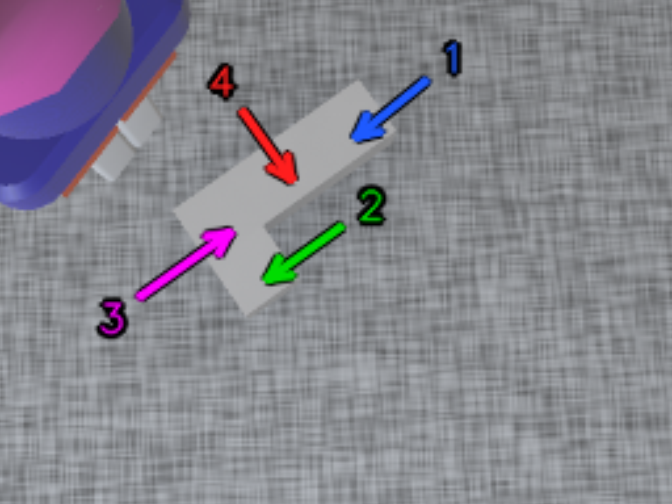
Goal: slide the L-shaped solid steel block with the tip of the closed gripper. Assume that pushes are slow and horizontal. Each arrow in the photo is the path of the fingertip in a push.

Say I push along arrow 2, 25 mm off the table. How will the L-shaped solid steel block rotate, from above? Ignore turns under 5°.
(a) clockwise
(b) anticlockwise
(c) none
a
